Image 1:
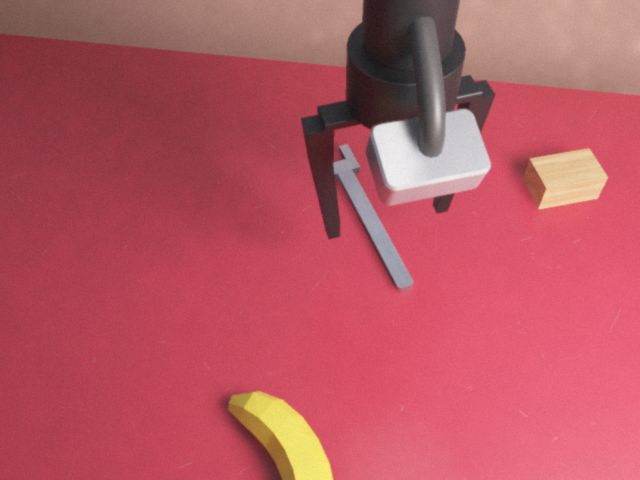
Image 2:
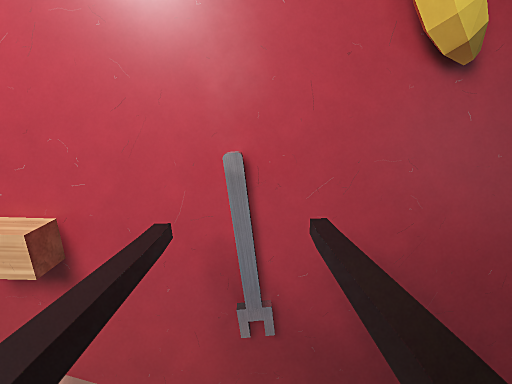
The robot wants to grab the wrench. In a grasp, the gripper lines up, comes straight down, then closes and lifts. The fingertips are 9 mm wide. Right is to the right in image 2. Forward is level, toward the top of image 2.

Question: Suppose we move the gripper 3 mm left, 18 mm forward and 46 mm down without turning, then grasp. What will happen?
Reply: It's held firmly, and lifts cleanly.

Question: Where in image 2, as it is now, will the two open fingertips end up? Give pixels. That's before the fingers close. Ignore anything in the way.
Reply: (185, 178) and (293, 175)
